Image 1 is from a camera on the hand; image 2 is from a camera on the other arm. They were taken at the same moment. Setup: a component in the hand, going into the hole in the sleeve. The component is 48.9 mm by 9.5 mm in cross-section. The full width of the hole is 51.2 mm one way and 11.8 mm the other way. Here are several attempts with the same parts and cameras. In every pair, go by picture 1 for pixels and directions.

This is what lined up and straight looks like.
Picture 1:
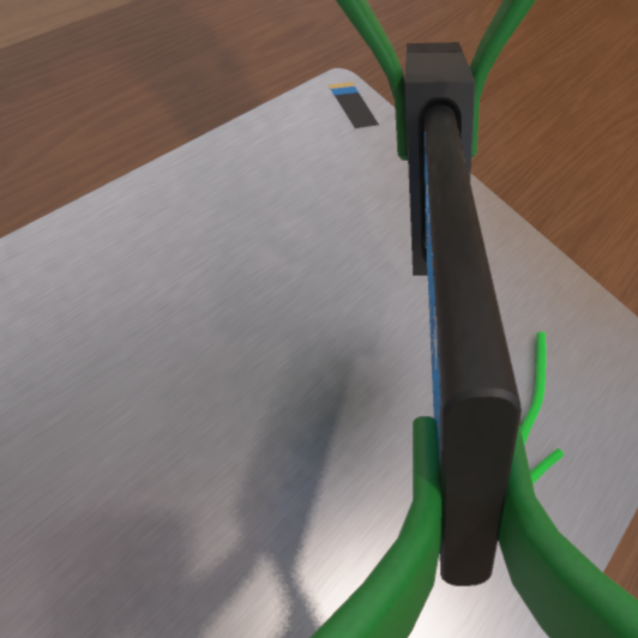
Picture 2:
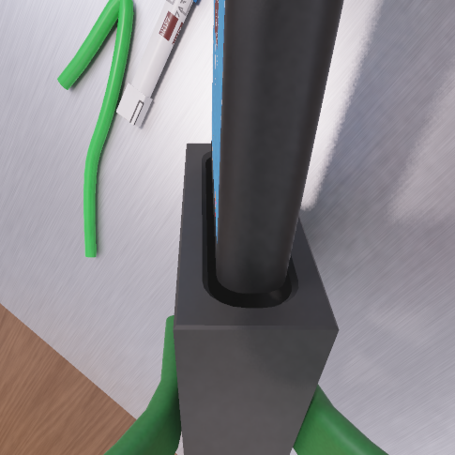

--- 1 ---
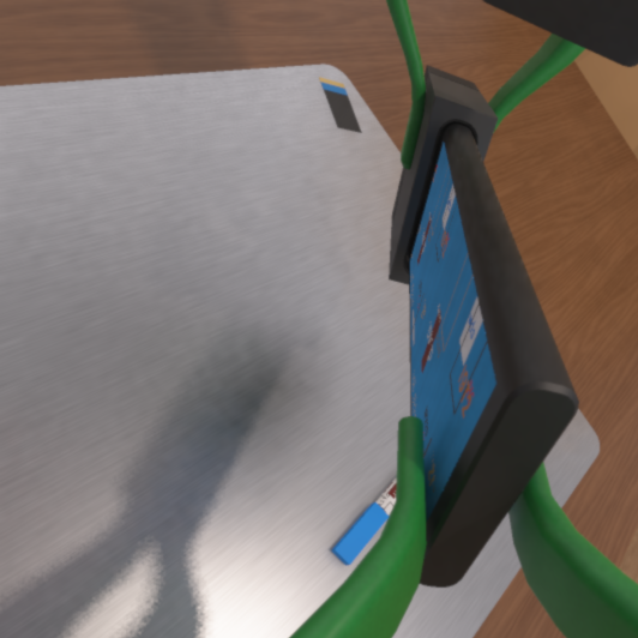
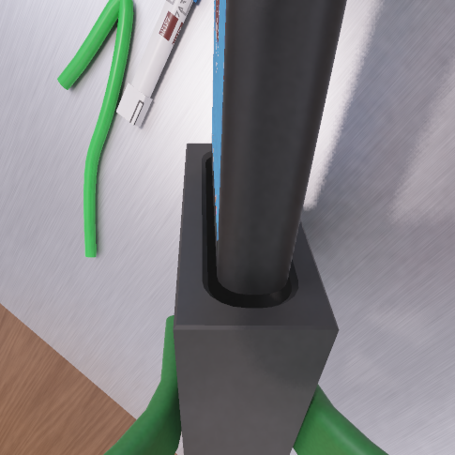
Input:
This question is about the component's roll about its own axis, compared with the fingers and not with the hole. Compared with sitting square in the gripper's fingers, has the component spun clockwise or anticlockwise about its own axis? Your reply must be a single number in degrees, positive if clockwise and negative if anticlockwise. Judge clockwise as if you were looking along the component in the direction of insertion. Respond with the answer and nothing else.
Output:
18

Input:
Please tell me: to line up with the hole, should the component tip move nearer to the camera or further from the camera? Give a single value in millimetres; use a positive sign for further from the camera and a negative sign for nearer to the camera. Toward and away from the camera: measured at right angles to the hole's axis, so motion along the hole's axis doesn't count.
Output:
0.8

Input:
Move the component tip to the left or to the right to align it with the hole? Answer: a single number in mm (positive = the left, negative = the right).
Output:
0.4
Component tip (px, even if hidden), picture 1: [438, 205]

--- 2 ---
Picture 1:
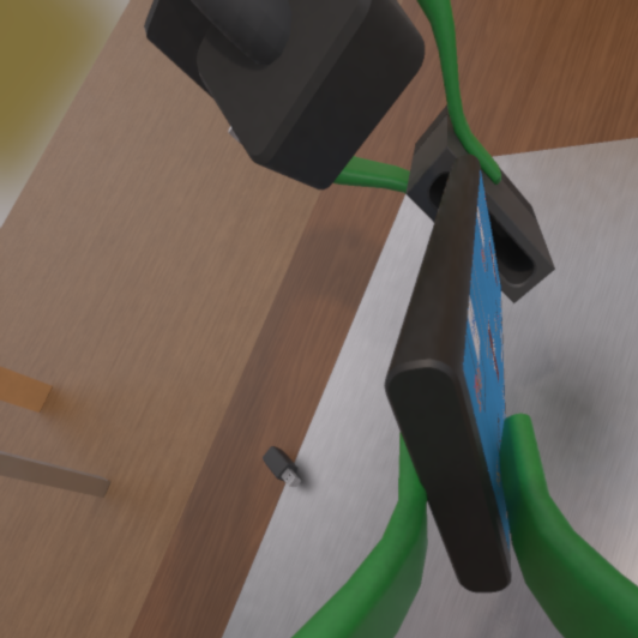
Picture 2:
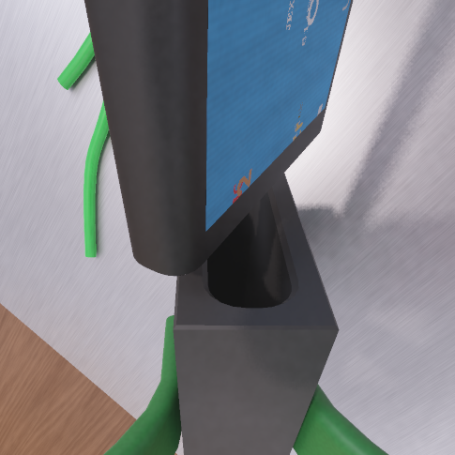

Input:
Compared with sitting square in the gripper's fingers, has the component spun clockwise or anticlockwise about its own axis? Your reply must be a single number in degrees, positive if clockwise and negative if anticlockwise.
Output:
-14

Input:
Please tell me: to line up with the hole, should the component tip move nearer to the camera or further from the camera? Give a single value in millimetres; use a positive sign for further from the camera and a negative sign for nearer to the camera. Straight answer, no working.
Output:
3.5

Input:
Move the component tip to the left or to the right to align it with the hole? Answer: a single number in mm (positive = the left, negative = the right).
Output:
-2.1
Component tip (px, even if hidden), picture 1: [478, 232]

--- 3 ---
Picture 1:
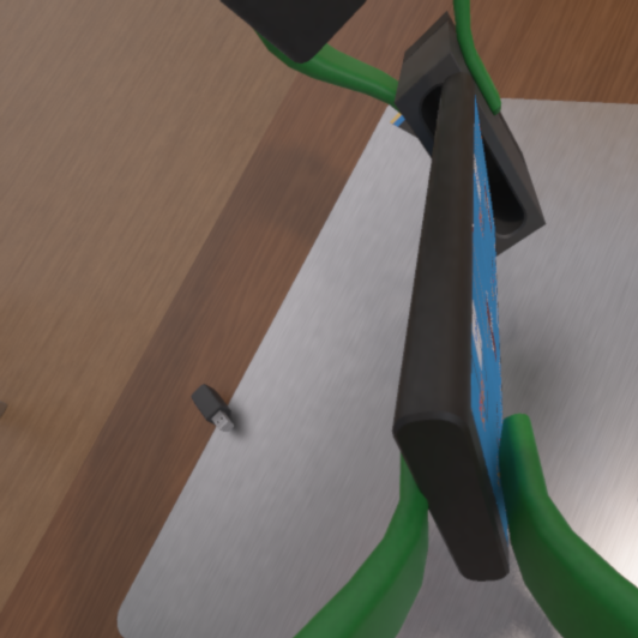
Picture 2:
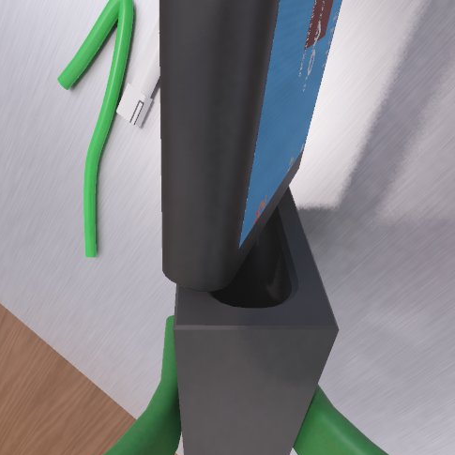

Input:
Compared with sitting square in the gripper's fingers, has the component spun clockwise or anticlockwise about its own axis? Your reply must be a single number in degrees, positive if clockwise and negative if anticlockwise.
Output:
-14

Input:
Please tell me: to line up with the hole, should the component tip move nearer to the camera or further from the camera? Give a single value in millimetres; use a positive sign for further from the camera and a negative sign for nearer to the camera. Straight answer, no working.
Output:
2.3

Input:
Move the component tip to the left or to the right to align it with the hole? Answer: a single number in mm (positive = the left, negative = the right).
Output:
-1.7
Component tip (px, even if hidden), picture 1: [470, 164]

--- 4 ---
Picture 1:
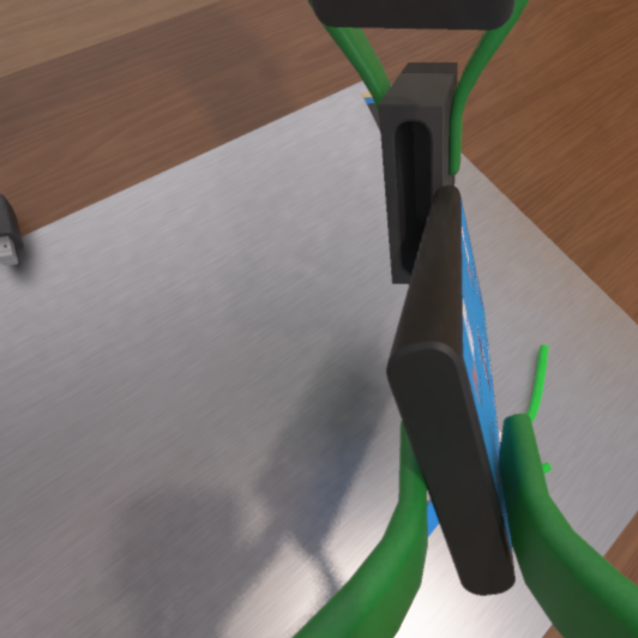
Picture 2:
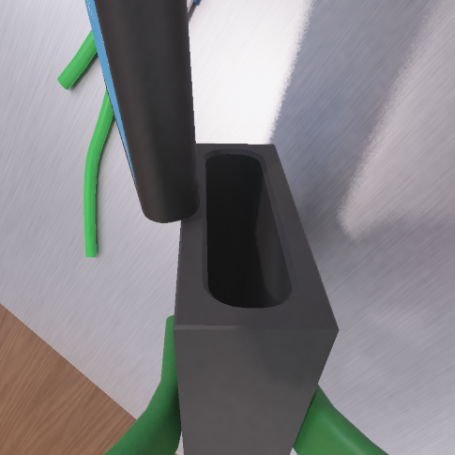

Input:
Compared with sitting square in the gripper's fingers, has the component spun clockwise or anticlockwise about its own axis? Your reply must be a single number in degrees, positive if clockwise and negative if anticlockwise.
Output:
-14

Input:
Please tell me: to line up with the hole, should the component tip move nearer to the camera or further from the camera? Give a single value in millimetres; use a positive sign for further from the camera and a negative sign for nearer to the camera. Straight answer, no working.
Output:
-11.9

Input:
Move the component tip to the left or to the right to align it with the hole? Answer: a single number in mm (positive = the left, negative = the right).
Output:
20.1
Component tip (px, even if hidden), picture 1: [460, 258]
